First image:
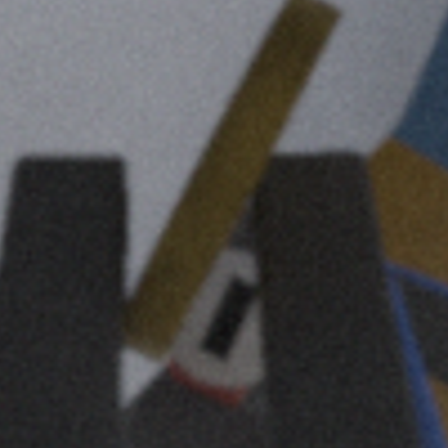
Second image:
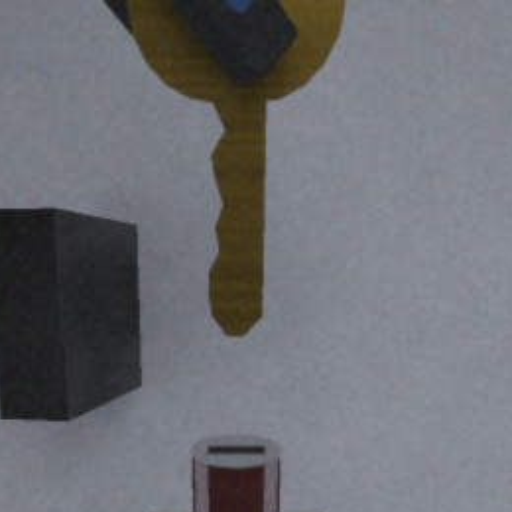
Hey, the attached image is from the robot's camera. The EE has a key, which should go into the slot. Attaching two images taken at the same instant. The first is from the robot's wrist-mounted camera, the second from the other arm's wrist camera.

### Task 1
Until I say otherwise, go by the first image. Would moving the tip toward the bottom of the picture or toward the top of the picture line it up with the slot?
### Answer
Down
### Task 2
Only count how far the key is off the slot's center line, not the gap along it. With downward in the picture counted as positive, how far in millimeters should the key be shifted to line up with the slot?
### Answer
+2 mm
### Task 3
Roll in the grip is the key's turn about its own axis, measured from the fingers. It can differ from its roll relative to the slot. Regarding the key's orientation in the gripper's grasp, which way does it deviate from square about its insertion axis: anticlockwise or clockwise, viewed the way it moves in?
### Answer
Clockwise
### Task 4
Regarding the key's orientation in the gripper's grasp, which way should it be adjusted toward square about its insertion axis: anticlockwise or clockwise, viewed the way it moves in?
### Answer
Anticlockwise
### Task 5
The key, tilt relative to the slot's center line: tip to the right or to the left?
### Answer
Left
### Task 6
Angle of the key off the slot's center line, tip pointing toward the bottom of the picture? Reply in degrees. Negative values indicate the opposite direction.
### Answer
-1
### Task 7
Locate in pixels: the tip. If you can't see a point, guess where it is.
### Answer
(192, 274)
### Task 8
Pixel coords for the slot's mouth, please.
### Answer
(229, 318)
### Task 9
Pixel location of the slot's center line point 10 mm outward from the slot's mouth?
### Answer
(231, 302)
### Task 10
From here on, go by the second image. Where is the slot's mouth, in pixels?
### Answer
(236, 449)
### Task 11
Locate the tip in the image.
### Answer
(235, 334)
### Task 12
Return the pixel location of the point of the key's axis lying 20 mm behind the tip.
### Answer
(235, 187)
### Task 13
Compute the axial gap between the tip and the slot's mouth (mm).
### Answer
16 mm
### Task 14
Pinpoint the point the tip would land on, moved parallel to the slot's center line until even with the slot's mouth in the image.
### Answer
(235, 440)
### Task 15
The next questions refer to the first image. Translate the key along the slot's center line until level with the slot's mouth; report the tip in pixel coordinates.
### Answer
(192, 302)
